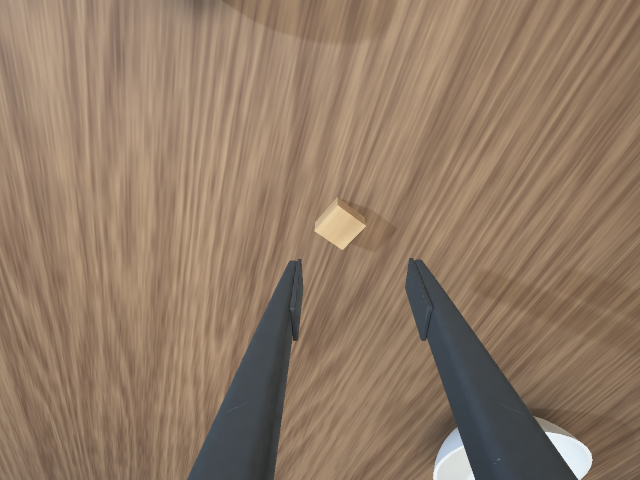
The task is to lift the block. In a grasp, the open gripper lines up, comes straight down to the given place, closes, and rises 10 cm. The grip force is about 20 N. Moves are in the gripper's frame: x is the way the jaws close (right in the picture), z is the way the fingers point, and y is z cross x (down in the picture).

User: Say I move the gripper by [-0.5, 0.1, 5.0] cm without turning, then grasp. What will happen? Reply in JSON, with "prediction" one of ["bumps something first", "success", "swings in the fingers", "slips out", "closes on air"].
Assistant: {"prediction": "success"}

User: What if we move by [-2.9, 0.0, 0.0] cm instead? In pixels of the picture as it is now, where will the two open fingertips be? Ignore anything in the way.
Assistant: [240, 274] and [342, 273]

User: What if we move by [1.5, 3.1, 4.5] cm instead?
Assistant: [334, 270] and [410, 269]

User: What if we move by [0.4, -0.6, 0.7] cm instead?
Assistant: [312, 254] and [415, 253]

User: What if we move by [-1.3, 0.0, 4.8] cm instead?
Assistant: [286, 224] and [367, 223]
